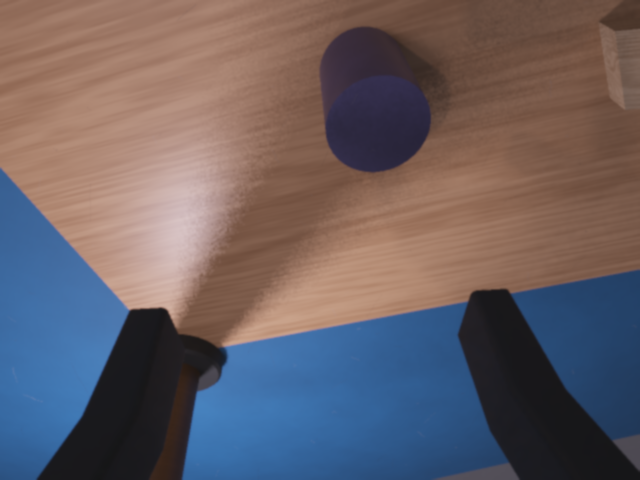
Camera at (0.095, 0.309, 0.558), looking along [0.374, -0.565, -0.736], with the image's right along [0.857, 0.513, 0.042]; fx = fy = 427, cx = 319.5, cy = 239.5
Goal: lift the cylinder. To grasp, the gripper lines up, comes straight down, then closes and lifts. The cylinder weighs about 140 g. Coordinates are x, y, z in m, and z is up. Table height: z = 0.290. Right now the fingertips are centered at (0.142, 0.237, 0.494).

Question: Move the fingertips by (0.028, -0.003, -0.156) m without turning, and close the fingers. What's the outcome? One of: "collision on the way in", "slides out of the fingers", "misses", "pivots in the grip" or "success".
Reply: collision on the way in

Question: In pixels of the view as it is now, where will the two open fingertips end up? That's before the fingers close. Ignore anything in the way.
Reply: (284, 109) and (414, 102)
